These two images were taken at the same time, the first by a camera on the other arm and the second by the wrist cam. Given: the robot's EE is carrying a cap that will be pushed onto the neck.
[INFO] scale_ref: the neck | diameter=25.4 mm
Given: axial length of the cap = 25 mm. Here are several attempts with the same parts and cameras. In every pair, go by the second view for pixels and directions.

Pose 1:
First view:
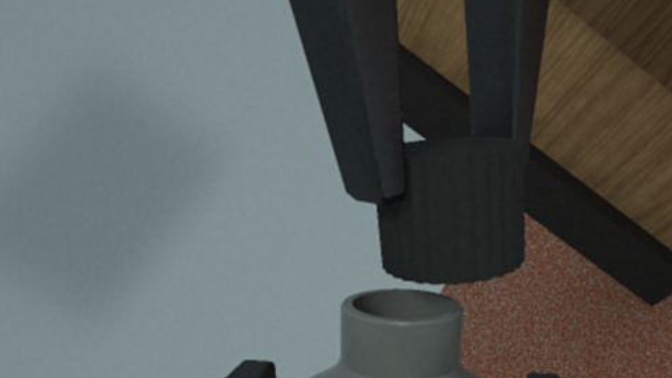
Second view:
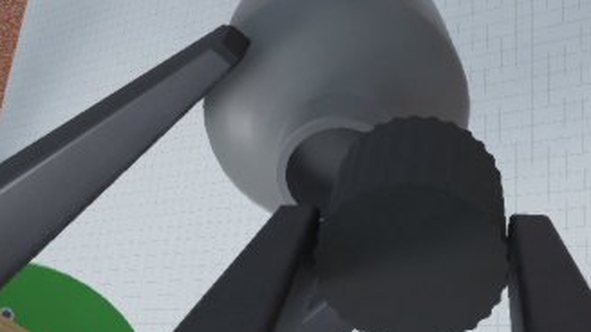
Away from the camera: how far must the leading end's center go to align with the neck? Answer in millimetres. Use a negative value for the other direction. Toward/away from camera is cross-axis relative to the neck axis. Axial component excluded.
-1.0
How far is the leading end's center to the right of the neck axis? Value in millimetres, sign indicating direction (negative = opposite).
14.9
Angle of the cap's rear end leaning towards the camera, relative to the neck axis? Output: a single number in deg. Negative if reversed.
1
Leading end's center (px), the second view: (419, 190)
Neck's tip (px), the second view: (339, 175)
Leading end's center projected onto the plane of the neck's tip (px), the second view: (415, 172)

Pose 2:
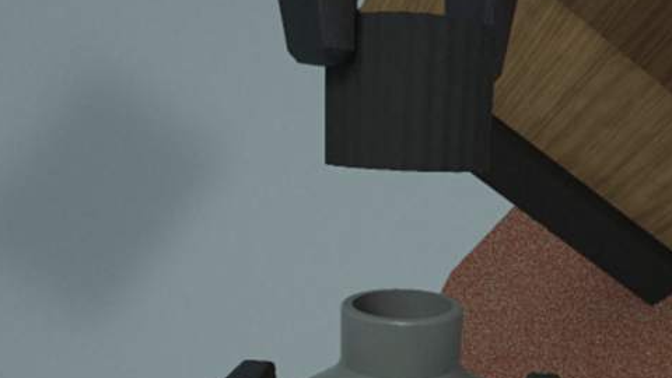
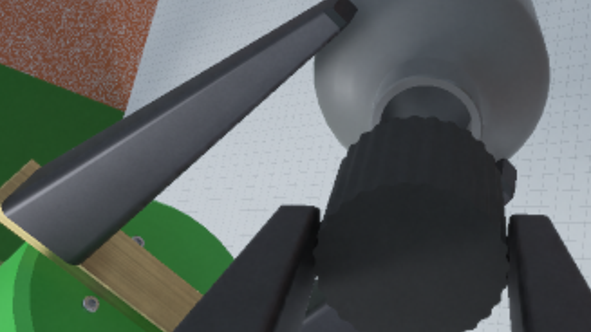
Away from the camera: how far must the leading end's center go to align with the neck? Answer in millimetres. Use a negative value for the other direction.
0.0
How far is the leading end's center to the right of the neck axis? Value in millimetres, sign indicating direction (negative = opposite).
0.0
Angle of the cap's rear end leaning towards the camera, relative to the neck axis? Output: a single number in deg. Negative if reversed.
0
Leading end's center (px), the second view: (419, 190)
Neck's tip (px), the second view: (426, 128)
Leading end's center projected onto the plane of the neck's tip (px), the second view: (426, 128)

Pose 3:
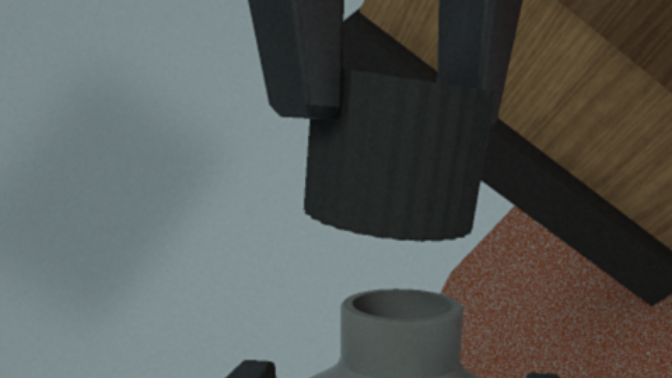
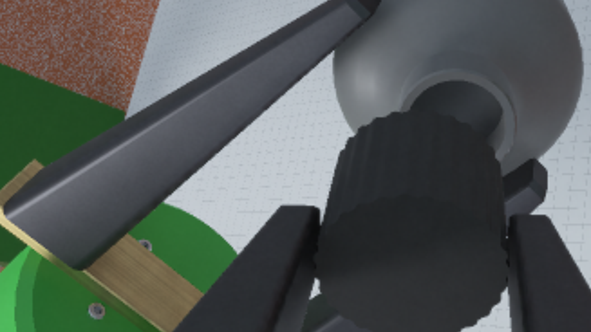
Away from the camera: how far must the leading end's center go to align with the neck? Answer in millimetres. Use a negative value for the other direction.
-3.1
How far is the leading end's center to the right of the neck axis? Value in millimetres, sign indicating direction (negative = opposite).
-6.7
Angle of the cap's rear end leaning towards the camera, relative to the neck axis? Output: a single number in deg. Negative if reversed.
-7
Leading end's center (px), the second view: (418, 180)
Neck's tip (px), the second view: (456, 126)
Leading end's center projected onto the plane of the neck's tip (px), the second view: (423, 137)
